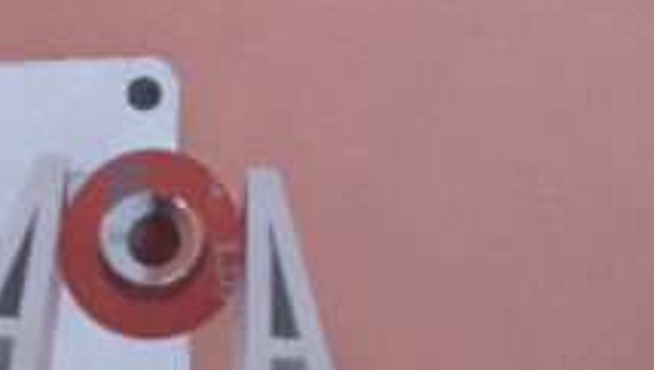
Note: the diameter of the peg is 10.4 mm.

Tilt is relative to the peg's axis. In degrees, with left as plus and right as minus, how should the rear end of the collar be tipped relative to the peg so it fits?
-12.6°

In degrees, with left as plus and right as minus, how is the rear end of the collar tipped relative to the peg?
+12.6°

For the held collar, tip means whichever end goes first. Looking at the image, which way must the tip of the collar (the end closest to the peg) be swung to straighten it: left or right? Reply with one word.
left

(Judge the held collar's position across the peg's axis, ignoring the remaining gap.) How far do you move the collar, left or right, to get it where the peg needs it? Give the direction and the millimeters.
1.3 mm right

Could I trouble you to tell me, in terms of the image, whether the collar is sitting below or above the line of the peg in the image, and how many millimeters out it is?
Above, 1.4 mm

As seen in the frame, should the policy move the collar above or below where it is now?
Below

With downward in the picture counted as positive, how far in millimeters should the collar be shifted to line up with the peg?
+1.4 mm
